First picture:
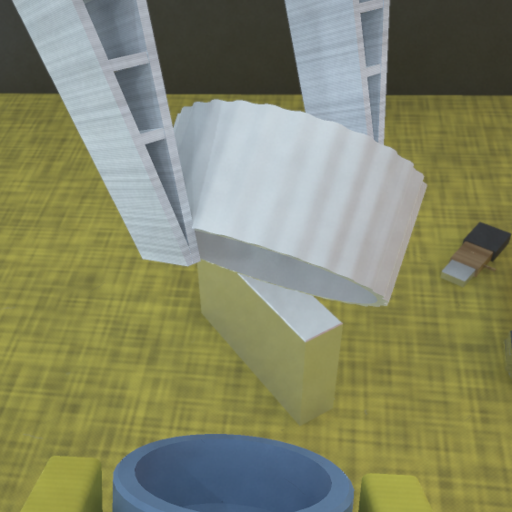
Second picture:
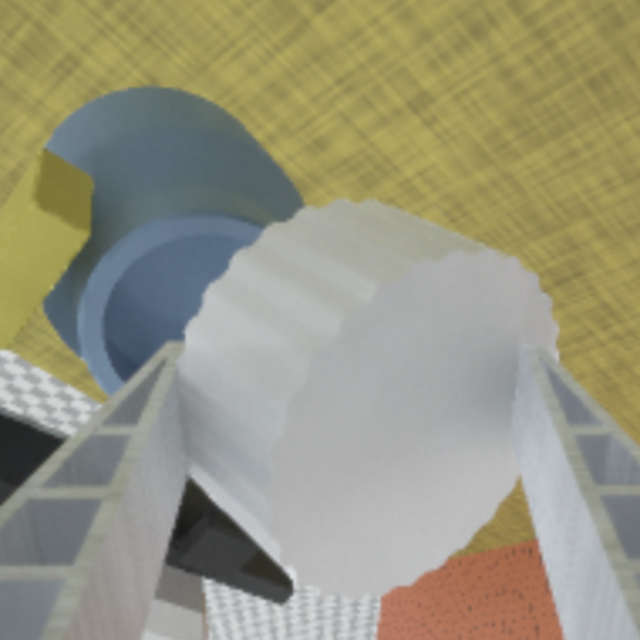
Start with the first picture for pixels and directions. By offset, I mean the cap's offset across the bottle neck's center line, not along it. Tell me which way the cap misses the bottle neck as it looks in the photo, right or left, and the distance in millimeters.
Right, 3.4 millimeters
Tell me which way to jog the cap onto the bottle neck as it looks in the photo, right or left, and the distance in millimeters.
Left, 3.4 millimeters
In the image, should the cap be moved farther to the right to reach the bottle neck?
No
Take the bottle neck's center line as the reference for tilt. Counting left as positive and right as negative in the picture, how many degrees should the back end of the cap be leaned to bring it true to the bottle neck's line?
15.1°
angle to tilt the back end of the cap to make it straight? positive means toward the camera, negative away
+12.7°
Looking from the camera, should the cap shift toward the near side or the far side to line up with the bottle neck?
Near side
